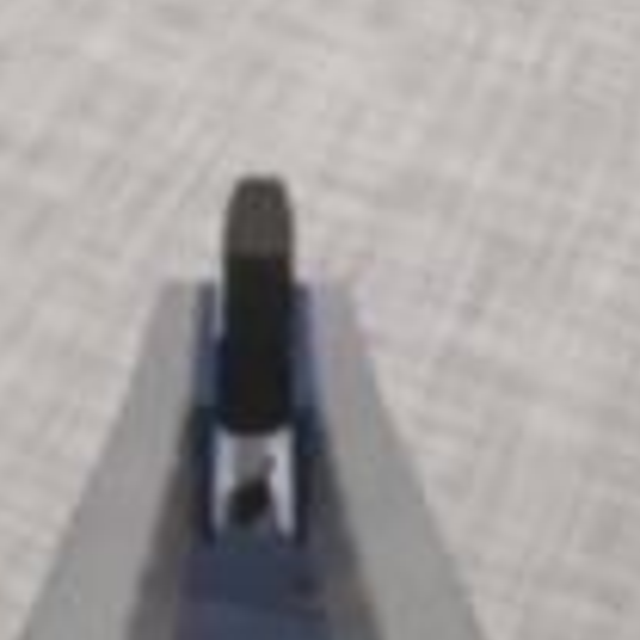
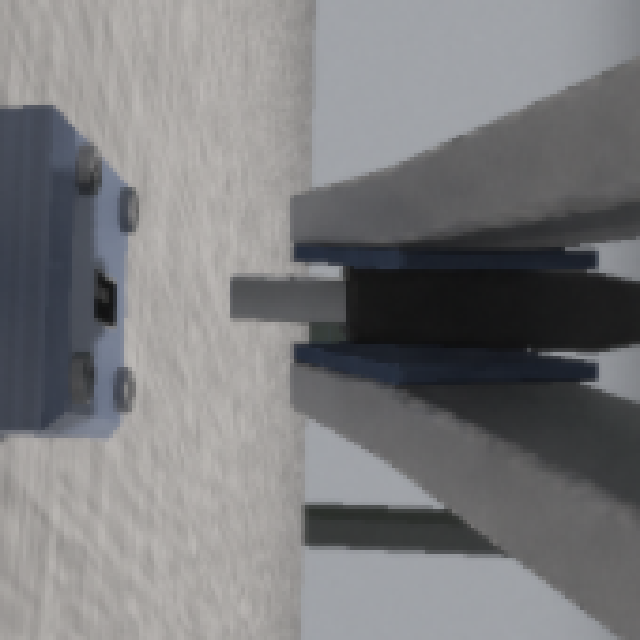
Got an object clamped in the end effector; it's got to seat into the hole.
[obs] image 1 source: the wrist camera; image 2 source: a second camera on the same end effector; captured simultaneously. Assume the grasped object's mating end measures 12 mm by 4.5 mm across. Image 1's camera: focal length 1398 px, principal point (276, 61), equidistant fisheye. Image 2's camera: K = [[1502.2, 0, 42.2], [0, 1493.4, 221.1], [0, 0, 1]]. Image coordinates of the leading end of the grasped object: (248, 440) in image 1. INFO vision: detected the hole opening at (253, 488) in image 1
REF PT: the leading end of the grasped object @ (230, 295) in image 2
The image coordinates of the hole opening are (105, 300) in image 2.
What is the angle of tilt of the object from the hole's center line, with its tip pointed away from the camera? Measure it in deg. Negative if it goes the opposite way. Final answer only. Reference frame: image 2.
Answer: -5

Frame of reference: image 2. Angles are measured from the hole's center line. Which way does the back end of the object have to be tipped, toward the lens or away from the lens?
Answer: Toward the lens

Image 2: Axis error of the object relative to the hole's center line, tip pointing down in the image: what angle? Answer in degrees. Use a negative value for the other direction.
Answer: -2

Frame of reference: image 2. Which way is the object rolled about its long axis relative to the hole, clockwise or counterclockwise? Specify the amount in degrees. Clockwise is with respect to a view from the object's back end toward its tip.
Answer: 9° counterclockwise
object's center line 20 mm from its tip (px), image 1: (253, 343)
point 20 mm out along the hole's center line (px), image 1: (253, 414)
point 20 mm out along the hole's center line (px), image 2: (291, 302)
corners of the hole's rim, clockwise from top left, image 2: (95, 269), (116, 284), (115, 328), (93, 317)
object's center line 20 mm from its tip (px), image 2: (422, 302)
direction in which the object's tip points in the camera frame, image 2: [-0.99, -0.03, 0.13]
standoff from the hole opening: 13.6 mm
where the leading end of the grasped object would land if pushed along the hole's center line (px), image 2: (105, 294)
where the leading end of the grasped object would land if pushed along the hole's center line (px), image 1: (248, 489)

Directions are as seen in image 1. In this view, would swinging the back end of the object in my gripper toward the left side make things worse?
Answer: No

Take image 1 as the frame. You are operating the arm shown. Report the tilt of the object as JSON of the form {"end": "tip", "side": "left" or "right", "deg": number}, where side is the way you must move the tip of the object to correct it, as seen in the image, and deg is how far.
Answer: {"end": "tip", "side": "right", "deg": 2}
